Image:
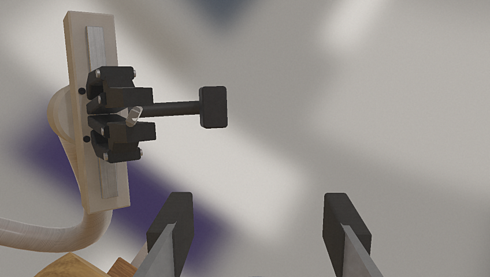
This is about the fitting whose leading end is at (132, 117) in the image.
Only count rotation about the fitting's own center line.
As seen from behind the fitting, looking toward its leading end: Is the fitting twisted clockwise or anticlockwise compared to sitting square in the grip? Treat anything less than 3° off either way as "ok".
Anticlockwise
